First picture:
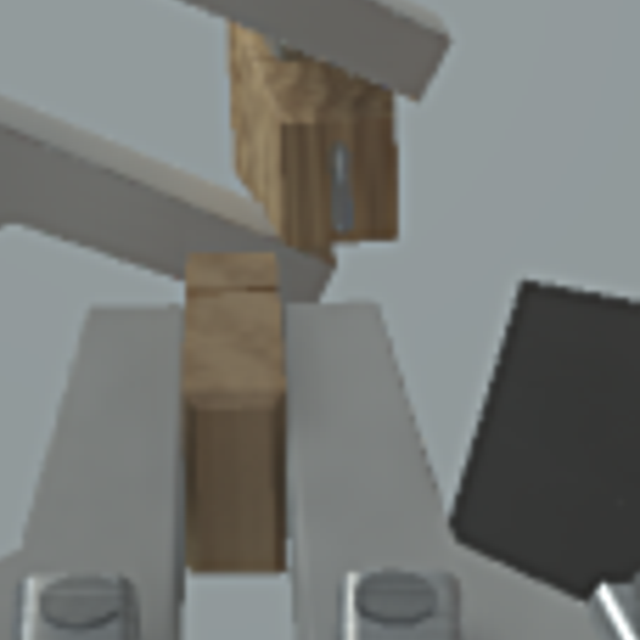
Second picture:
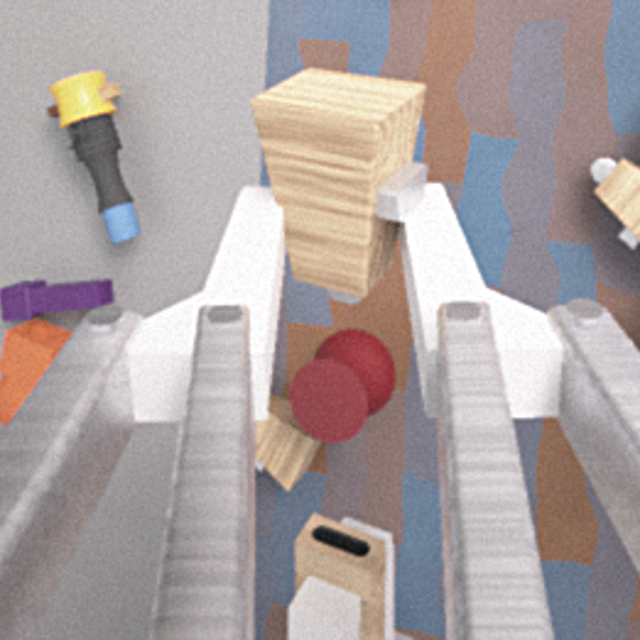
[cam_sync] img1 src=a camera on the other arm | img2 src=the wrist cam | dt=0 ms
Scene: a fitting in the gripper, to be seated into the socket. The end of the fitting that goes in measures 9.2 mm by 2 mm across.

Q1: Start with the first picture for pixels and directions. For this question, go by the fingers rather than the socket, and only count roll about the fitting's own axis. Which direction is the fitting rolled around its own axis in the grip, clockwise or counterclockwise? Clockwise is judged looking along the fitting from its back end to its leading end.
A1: Clockwise
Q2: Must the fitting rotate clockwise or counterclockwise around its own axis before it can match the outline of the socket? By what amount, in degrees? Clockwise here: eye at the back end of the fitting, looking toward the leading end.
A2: Counterclockwise, 2 deg
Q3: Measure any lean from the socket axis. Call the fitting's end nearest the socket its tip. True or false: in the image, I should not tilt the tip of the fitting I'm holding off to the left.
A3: False
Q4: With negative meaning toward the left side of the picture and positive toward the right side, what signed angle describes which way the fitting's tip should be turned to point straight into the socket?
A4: -2°
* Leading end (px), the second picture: (343, 300)
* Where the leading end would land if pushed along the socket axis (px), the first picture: (376, 388)
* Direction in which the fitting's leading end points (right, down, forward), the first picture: [0.03, 0.26, -0.97]
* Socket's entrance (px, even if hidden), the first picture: (232, 334)
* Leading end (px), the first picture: (345, 203)
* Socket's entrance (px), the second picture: (340, 540)
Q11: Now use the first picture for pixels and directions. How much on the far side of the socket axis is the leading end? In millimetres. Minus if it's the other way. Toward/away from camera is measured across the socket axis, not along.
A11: 5.8
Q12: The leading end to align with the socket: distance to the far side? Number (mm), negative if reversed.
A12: -5.8
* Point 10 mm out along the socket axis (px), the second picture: (340, 492)
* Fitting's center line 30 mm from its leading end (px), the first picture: (318, 105)
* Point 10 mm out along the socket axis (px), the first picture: (231, 282)
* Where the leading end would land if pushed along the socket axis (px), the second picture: (343, 487)
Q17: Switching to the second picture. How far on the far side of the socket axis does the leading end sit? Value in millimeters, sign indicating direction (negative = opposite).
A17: 12.5
